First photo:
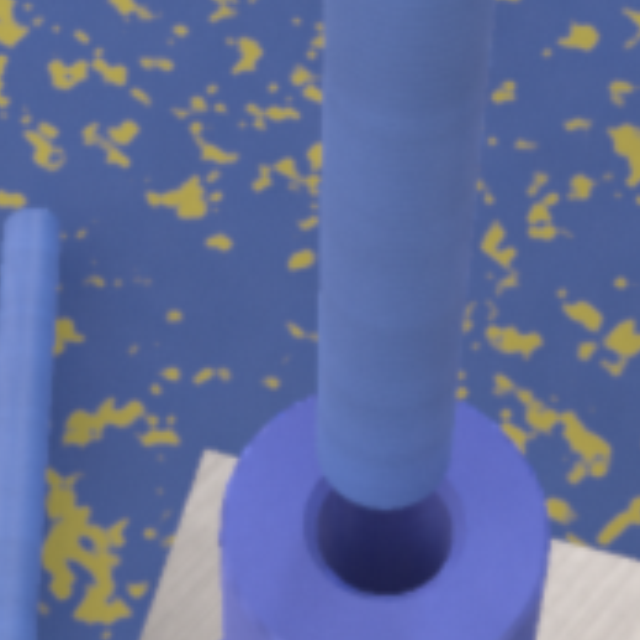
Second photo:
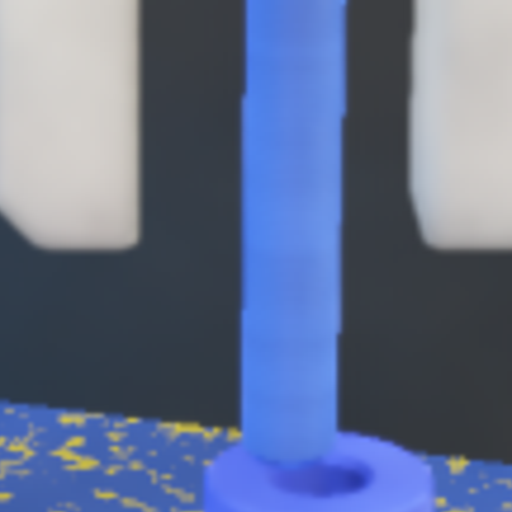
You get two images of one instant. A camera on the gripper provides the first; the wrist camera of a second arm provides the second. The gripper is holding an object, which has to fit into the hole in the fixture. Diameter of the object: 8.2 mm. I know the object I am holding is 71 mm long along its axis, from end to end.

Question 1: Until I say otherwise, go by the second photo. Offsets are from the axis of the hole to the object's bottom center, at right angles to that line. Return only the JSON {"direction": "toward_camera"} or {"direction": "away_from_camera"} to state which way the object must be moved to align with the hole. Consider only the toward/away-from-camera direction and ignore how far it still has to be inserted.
{"direction": "away_from_camera"}
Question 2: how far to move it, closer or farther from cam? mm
farther, 2 mm
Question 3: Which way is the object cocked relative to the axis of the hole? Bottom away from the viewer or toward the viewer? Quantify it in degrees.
0°
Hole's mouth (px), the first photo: (384, 524)
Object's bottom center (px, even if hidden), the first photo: (383, 456)
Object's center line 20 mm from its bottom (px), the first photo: (394, 267)
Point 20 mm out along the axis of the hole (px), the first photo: (395, 341)
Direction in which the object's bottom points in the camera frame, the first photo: [0.00, 0.70, 0.72]
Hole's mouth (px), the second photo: (319, 474)
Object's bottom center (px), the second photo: (288, 455)
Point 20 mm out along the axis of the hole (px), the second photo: (323, 261)
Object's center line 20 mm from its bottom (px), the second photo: (291, 240)
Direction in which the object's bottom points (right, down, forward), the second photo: [0.00, 0.95, 0.31]
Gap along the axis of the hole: 2 mm
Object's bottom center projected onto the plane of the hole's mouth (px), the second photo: (287, 480)
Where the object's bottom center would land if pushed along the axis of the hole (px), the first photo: (382, 476)
